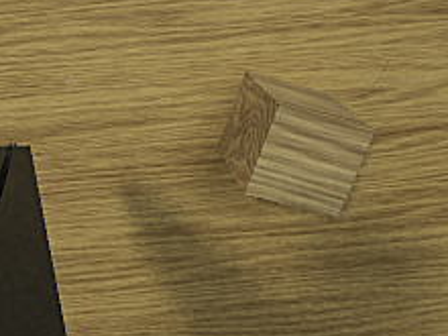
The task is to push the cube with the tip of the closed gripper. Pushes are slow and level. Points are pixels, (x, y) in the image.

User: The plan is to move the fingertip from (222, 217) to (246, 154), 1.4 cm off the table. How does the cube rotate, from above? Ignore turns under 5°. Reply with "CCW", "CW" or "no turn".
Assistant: CW
